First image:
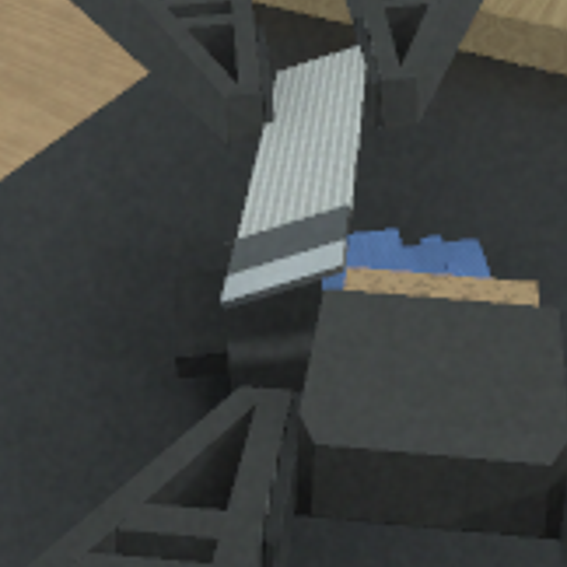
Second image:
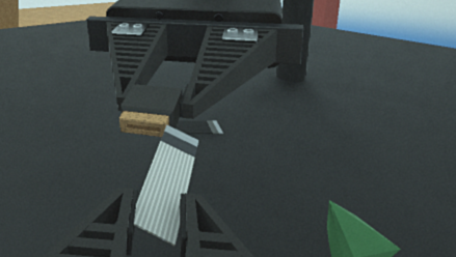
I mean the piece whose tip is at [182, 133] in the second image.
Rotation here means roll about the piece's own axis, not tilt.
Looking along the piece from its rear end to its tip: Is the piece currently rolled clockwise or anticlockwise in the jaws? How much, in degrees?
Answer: 18.5 degrees clockwise
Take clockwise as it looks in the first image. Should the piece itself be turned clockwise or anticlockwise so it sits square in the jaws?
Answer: Clockwise
